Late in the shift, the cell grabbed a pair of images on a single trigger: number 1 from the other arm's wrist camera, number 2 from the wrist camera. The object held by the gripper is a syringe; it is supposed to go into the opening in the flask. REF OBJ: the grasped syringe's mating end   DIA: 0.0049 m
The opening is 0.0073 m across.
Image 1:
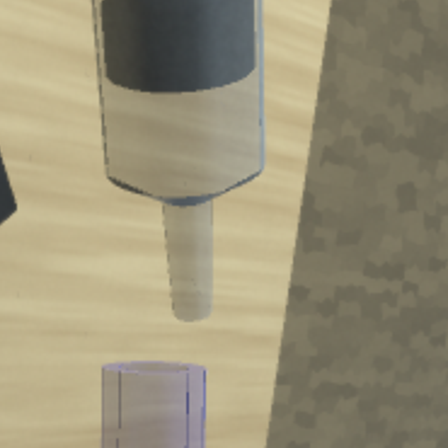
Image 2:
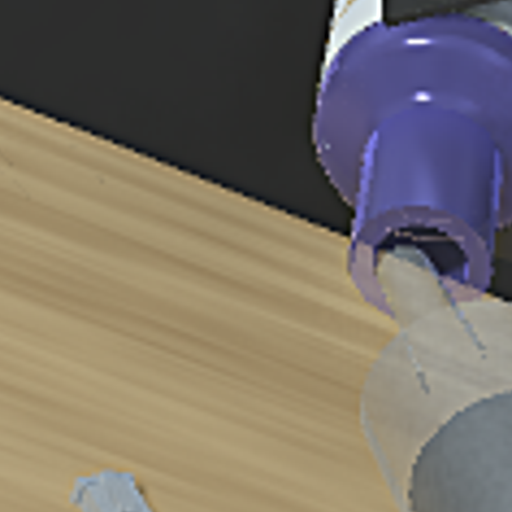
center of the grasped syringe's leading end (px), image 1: (192,313)
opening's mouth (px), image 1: (153,367)
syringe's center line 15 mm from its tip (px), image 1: (185,169)
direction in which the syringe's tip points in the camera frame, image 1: [0.06, 0.80, 0.60]
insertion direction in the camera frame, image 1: [-0.02, 0.96, 0.28]
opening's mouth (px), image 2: (420,265)
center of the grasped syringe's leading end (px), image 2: (403,269)
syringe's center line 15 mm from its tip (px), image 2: (464,389)
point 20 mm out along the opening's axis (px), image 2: (397,436)
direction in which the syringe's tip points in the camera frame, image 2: [-0.35, -0.64, 0.68]
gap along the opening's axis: 5.6 mm
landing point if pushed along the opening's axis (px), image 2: (409,224)
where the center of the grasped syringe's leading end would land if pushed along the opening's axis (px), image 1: (190,368)
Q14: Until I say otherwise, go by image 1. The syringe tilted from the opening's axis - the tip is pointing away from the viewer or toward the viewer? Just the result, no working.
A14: away
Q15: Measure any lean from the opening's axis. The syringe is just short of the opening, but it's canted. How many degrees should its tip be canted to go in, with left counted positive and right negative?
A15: +4.0°
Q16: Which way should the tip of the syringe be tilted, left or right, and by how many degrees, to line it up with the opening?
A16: Left, 4.0 degrees
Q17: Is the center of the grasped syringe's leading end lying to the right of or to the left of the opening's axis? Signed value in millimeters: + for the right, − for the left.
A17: 3.8
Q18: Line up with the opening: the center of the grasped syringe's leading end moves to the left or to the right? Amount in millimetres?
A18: 3.8 mm left
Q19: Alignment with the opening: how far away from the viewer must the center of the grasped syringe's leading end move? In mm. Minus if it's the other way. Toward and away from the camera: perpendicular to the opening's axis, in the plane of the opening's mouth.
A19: 0.2
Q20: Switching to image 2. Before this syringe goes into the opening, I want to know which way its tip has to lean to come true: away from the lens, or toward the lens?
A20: Toward the lens
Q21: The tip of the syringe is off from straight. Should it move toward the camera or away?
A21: toward
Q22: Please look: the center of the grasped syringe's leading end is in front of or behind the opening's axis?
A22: in front
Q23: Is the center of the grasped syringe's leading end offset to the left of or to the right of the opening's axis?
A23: left
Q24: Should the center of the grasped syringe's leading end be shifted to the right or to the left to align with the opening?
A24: right
